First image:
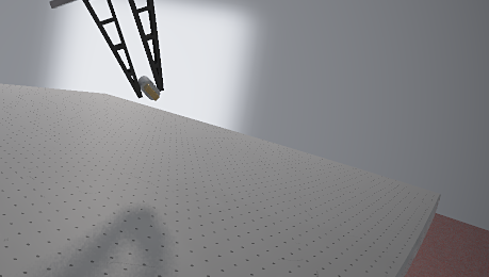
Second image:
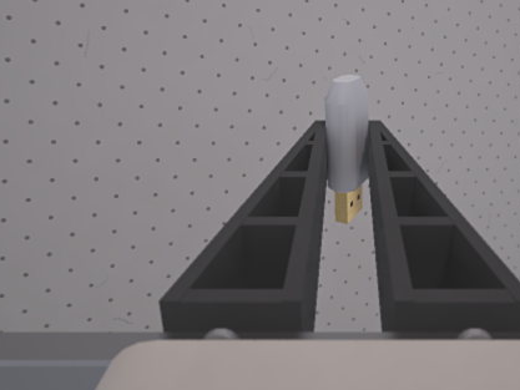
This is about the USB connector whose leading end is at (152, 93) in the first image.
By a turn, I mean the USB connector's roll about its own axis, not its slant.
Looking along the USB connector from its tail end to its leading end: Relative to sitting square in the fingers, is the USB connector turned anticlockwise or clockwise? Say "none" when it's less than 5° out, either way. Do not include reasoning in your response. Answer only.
Clockwise
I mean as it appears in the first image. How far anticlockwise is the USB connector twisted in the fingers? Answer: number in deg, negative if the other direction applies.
+26
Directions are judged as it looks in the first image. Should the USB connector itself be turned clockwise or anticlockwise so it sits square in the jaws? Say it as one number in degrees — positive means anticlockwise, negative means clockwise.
-26
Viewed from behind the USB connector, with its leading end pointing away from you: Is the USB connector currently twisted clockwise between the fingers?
Yes
